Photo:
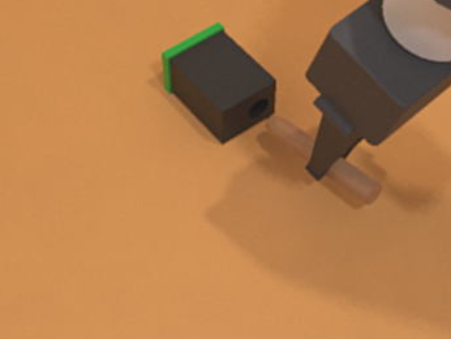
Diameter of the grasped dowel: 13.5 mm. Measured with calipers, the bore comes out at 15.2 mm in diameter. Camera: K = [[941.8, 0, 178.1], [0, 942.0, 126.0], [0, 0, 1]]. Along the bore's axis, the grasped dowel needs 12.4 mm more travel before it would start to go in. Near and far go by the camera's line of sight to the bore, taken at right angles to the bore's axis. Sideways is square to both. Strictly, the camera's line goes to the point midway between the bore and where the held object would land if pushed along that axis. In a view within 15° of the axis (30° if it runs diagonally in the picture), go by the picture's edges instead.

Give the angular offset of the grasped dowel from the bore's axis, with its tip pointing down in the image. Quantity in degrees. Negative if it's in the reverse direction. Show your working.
Tip at x=270, y=122
50 mm back along its center line: x=334, y=166
If it were straight, that would be at x=326, y=176
The difference has a component of 12.3 px up in the image
At about 1.78 px/mm, that's 12.3 / 1.78 = 6.9 mm
Its tail end leans asin(6.9 / 50) = 8° that way, so its tip points down in the image
Answer: 8
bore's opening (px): x=258, y=108
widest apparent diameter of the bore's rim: 25 px
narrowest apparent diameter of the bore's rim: 12 px
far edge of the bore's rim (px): x=263, y=112
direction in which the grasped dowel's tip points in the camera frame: [-0.66, -0.51, 0.56]
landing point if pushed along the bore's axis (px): x=257, y=109
